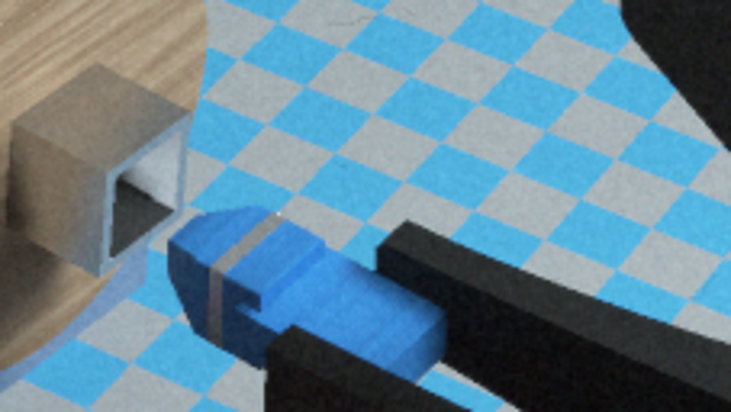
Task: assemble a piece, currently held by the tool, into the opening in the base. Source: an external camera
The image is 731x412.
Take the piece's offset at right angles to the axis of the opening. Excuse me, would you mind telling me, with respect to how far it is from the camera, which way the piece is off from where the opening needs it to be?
Too near the camera
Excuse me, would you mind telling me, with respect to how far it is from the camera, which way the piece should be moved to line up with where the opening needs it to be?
Farther from the camera
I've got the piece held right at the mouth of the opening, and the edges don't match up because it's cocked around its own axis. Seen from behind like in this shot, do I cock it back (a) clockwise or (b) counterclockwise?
a
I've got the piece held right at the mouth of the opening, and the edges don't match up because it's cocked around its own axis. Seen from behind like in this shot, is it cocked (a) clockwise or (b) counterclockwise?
b
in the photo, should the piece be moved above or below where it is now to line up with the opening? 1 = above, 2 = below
1
